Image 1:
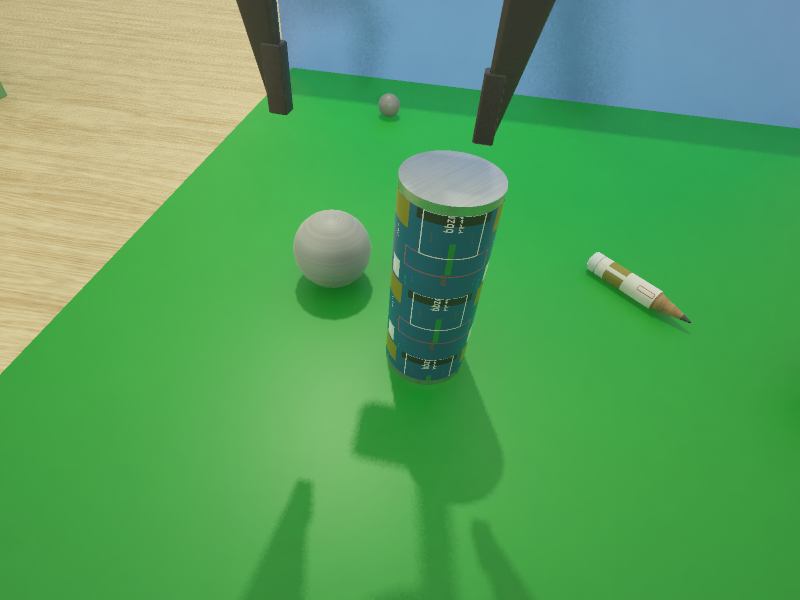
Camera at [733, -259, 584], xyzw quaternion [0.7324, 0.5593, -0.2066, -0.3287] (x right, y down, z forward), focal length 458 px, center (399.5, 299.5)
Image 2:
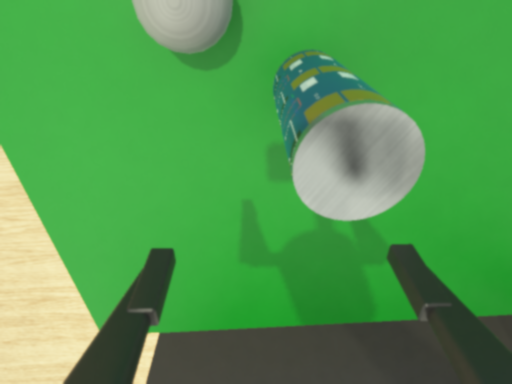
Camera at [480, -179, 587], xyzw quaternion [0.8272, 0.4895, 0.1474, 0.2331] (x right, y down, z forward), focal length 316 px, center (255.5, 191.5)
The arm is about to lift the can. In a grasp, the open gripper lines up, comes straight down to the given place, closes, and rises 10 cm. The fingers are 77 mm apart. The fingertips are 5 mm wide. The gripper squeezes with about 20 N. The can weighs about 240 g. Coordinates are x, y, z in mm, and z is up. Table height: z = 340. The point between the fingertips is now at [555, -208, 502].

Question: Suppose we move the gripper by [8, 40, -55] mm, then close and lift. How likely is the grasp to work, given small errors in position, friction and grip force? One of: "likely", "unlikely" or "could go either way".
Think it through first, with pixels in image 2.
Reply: Open fingertips: [274, 156] and [430, 154]
Their height above the table: 107 mm
Way in: clear.
The fingers overlap it by 27 mm from their tips.
Width at the pads: 53 mm
Once gripped, the pads press on it about 10° from head-on.
Weight: about 240 g
Center of mass: [324, 115], 8 mm horizontally from the middle of where it's gripped
The pads can hold that.
Answer: likely
